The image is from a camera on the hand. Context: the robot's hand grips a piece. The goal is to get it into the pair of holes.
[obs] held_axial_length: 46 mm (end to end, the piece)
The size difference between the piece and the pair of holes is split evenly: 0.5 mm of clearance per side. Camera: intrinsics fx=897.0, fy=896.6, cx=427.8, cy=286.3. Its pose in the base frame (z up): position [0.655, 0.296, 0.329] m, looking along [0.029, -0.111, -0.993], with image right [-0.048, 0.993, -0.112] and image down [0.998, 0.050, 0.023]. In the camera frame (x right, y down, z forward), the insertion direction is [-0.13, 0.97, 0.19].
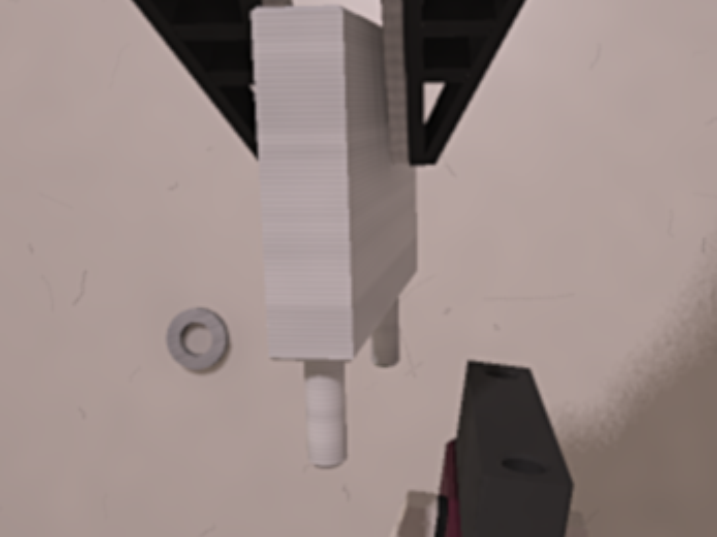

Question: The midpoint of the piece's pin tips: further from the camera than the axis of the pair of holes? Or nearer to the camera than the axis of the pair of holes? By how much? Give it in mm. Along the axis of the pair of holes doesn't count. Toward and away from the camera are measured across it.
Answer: 10 mm nearer

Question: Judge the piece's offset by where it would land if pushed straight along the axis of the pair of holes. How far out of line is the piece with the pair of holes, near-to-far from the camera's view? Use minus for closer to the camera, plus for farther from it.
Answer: -10 mm

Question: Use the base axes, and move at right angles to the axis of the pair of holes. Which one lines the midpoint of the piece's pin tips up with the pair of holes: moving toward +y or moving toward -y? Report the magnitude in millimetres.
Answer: 19 mm +y

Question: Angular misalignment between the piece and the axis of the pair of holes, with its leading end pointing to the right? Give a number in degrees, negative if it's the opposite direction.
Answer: +8.3

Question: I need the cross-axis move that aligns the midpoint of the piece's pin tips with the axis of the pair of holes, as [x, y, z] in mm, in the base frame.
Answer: [0.2, 18.8, -11.1]

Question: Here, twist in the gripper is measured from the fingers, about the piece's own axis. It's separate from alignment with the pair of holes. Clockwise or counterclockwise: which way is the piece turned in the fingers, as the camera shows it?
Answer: clockwise

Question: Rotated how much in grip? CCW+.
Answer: -6.5°

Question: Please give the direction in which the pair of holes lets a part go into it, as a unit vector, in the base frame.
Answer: [0.98, -0.10, -0.15]

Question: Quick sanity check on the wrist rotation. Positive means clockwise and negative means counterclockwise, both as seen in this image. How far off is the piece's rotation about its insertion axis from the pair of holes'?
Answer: 6.5°

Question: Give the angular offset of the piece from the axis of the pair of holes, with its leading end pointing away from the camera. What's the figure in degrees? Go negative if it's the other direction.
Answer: +1.0

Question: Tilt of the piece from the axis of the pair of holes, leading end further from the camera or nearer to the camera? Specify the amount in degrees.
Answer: 1.0° further
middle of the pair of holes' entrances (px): (510, 411)
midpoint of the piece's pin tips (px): (361, 405)
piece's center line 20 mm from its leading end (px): (356, 249)
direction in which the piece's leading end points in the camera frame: [0.01, 0.98, 0.20]
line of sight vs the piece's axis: 71.0°
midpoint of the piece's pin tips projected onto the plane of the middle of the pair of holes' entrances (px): (360, 413)
